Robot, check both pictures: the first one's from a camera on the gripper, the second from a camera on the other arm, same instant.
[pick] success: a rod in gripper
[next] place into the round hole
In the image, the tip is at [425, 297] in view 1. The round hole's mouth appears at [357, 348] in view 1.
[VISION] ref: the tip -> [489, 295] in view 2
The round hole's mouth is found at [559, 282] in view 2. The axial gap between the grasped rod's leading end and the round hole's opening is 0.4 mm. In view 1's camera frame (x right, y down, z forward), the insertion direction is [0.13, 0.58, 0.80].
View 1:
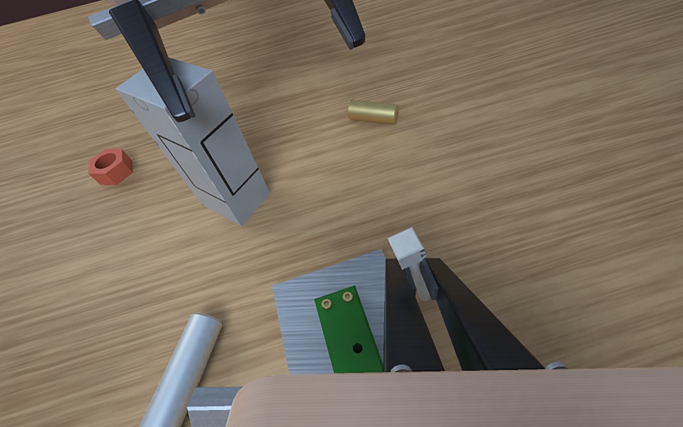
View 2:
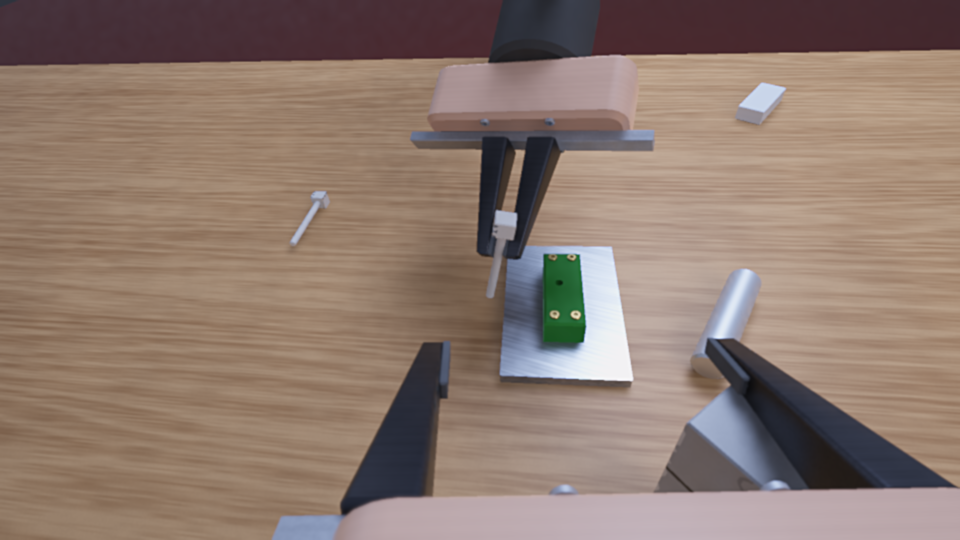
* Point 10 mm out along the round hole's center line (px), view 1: [355, 341]
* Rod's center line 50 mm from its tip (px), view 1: [407, 250]
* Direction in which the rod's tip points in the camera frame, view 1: [0.31, 0.54, 0.78]
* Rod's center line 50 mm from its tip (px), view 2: [503, 227]
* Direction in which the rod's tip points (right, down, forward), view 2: [-0.12, 0.68, 0.73]
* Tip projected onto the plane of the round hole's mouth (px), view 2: [489, 296]
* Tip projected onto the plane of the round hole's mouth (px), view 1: [424, 297]

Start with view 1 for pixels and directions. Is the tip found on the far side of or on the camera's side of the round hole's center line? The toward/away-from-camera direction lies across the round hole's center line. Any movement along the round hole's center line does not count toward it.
Far side

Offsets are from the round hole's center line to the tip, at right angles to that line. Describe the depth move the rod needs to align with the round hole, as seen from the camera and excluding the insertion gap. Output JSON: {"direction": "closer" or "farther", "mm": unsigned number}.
{"direction": "closer", "mm": 23}

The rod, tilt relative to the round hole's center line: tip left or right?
Right

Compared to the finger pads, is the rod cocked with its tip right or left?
Right

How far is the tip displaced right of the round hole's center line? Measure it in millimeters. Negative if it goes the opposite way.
32

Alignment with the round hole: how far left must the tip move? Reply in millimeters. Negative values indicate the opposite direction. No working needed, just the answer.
32

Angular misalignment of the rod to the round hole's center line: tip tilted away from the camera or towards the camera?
Away

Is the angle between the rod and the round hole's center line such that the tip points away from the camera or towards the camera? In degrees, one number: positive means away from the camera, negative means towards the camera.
2
